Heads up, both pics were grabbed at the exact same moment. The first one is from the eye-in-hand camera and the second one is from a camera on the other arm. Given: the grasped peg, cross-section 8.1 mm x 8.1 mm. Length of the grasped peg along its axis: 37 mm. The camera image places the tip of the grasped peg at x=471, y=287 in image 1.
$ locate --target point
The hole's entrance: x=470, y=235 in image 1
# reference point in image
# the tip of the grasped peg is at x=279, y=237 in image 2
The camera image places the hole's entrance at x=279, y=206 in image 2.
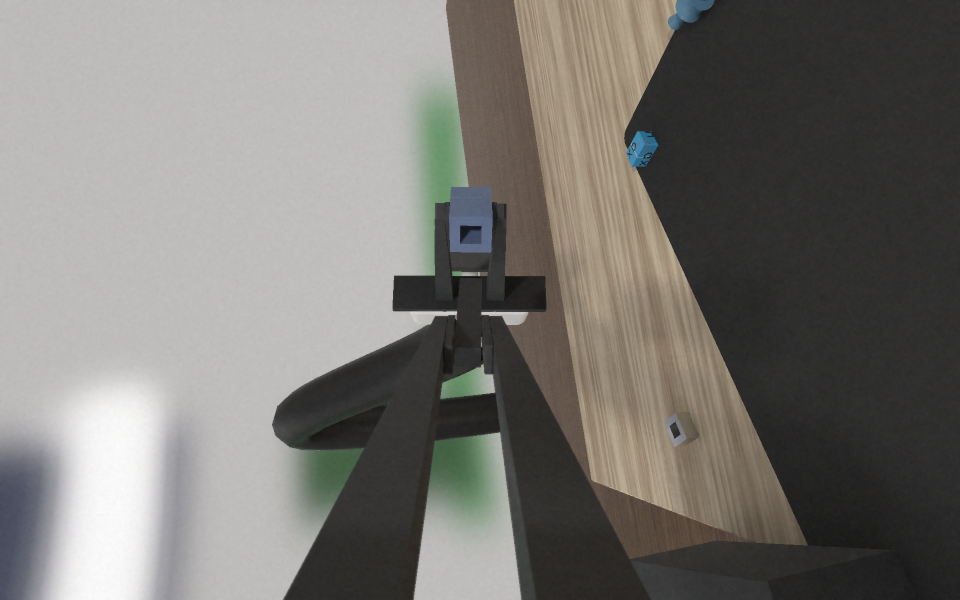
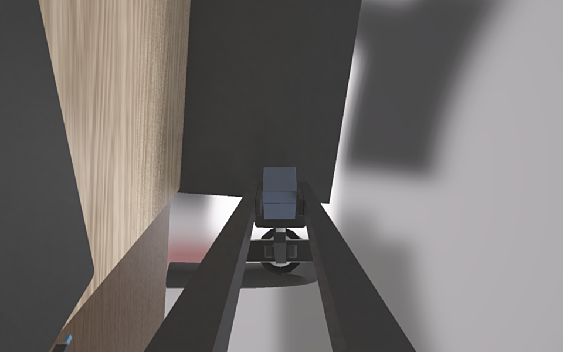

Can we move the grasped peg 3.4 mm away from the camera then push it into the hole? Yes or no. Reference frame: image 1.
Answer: No. That move goes the wrong way. Swing the grasped peg's back end 5.0 deg away from the camera, pivoting on its tip. Move the grasped peg 3.4 mm towards the camera. Then slide it straight in.

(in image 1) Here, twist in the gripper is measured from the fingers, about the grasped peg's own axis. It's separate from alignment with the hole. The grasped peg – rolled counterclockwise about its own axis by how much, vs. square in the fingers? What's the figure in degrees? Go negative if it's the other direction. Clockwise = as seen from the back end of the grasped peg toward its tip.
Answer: 0.5
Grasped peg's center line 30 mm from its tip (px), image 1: x=468, y=341
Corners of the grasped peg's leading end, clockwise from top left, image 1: x=459, y=278, x=482, y=278, x=481, y=296, x=460, y=296
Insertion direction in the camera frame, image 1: [-0.02, -0.66, 0.75]
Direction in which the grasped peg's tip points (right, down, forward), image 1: [0.01, -0.59, 0.80]
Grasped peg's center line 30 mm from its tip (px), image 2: x=280, y=255
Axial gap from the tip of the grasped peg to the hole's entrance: 29.2 mm
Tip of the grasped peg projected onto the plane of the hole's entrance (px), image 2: x=279, y=211
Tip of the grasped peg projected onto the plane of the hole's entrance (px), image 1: x=470, y=241

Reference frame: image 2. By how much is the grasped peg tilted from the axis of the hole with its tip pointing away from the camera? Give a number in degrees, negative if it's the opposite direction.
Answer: -4.9

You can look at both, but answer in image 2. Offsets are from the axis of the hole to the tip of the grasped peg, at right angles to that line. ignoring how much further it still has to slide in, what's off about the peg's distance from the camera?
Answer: it's too close
